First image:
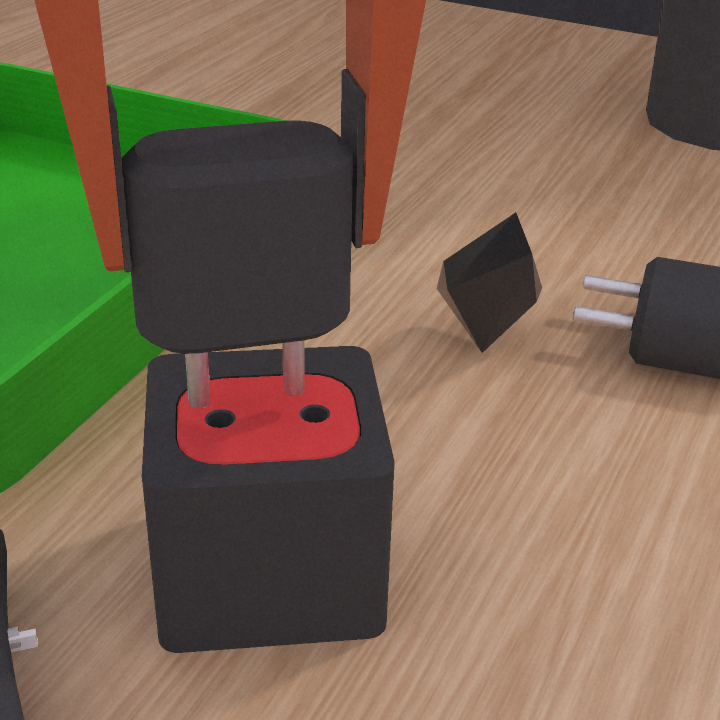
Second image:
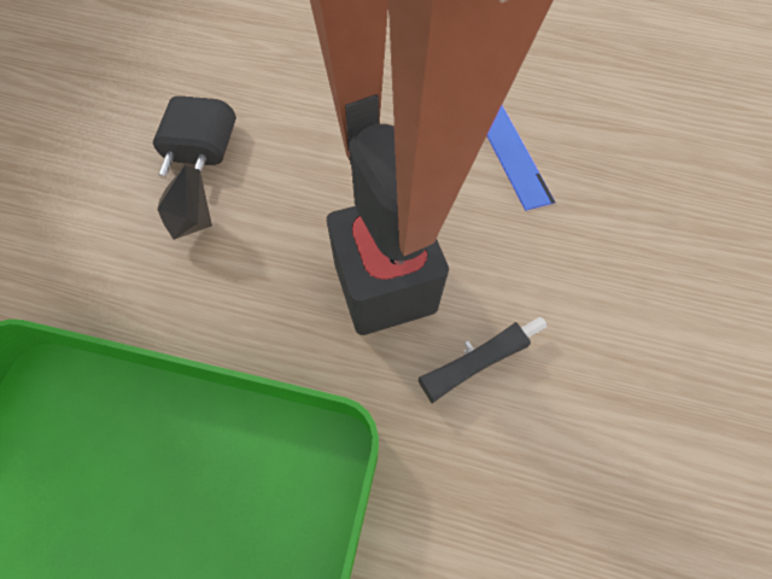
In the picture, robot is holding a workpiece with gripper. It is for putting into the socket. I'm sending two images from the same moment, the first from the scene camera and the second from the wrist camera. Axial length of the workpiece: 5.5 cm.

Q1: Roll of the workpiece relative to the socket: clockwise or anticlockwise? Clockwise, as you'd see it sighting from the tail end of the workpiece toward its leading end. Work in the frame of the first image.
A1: anticlockwise
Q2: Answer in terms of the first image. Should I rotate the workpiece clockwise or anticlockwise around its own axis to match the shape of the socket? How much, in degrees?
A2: 8.0° clockwise
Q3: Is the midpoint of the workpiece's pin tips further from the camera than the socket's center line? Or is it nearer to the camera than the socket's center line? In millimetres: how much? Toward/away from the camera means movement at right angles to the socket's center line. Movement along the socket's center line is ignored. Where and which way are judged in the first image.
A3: 0.8 mm further
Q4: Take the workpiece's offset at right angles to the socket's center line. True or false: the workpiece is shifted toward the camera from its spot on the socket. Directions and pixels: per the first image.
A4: False
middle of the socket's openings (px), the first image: (267, 415)
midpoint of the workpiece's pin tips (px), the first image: (247, 397)
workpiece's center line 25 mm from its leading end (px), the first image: (243, 289)
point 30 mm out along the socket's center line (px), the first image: (264, 287)
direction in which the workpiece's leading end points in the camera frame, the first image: [-0.02, 0.83, 0.55]
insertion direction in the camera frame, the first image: [-0.02, 0.83, 0.55]
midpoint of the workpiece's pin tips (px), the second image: (390, 244)
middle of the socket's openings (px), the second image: (389, 241)
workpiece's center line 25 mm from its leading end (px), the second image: (391, 211)
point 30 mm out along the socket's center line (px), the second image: (390, 201)
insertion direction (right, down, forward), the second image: [-0.01, 0.43, 0.90]
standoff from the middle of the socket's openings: 4.1 mm
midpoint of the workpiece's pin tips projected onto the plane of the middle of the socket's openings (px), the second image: (389, 248)
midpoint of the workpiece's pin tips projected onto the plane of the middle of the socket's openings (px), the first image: (247, 414)
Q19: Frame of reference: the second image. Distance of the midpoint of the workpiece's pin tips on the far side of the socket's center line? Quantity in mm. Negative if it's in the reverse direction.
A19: -4.0
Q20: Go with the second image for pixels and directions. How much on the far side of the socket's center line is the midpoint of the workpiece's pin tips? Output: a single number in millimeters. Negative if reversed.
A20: -4.0
